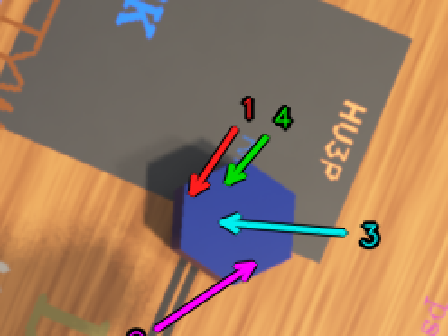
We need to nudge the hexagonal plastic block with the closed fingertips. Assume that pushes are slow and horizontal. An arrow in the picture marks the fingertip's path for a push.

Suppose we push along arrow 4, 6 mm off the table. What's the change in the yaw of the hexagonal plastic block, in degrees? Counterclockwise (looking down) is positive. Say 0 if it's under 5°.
13
